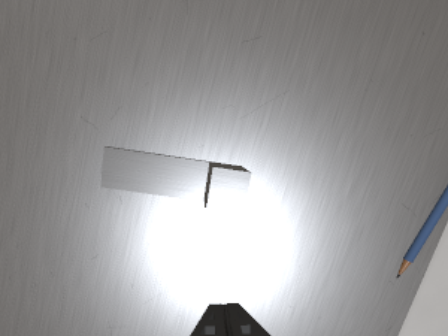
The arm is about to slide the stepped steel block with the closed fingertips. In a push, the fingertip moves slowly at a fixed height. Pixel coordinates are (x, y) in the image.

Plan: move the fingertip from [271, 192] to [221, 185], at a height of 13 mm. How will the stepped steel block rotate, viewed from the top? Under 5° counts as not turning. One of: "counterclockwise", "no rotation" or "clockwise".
no rotation

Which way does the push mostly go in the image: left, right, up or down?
left
